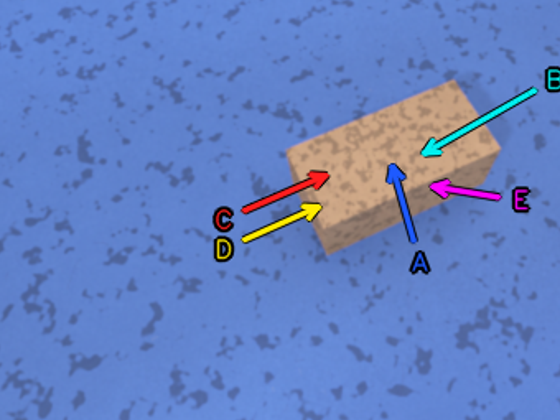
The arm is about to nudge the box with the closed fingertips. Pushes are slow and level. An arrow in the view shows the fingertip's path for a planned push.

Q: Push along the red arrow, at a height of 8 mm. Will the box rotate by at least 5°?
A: Yes.

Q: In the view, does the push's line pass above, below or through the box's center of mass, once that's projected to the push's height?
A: Above it

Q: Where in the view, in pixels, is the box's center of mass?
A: (390, 167)

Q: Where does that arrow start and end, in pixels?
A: From (244, 210) to (325, 175)
